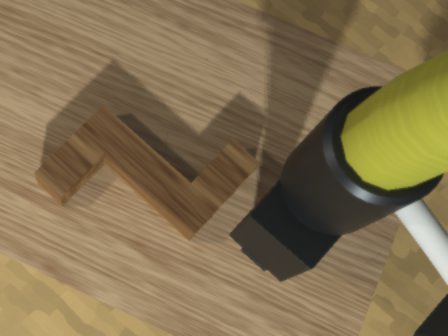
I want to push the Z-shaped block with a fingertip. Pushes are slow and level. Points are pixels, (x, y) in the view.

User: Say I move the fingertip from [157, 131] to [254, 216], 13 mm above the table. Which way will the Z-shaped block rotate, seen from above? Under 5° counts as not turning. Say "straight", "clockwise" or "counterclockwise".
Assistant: clockwise
